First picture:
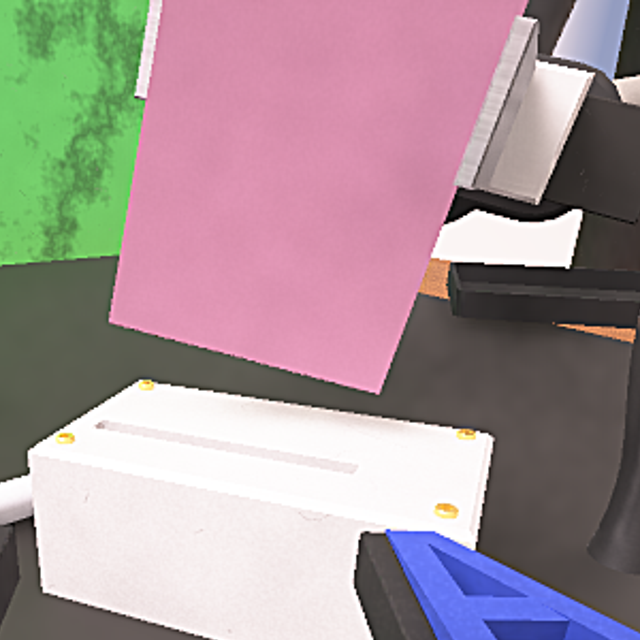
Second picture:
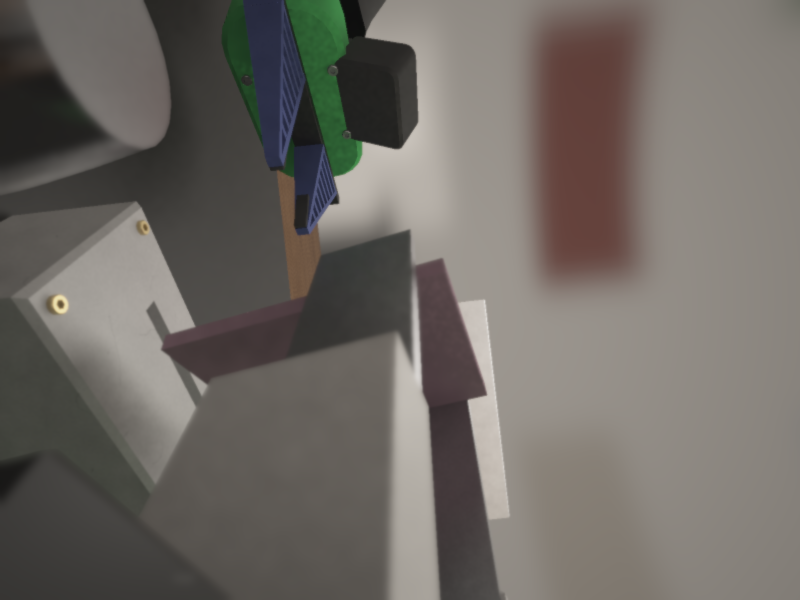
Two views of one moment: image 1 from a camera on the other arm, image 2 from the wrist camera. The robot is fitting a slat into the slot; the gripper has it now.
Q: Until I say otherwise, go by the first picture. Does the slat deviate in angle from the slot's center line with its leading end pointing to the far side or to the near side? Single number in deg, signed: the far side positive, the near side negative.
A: 1
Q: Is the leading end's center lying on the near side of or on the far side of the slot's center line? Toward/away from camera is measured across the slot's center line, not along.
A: Far side
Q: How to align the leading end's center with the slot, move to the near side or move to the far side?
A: Near side
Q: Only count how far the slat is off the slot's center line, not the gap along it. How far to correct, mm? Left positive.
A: 4.6 mm
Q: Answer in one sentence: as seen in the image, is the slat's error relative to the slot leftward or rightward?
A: Its error is rightward.
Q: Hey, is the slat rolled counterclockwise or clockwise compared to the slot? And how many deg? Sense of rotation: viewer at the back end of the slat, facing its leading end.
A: Counterclockwise, 16°
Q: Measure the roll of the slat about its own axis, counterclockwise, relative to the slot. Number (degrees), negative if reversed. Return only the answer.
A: 16
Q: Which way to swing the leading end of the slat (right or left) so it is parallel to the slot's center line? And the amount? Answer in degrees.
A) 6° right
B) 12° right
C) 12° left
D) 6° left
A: B
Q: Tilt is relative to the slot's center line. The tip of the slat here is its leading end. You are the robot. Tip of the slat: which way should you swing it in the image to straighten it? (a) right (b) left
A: a
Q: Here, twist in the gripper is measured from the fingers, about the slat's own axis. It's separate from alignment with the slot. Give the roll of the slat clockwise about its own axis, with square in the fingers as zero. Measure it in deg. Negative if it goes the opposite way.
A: -16
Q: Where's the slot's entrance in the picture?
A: [218, 445]
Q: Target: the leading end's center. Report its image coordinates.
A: [244, 355]
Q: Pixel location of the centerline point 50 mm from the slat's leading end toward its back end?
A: [320, 72]
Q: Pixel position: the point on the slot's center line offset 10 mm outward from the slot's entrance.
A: [219, 397]
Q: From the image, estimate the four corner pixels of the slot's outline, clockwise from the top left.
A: [91, 427], [102, 419], [359, 464], [353, 474]
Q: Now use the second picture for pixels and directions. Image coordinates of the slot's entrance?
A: [189, 382]
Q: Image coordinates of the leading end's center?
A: [232, 396]
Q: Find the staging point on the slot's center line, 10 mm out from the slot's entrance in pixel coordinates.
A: [222, 379]
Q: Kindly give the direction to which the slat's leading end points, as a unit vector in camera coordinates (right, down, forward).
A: [-0.95, 0.25, 0.17]
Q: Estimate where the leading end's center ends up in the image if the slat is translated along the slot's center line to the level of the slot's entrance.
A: [175, 402]
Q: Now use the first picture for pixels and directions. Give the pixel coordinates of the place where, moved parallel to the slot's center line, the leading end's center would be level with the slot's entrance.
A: [240, 430]
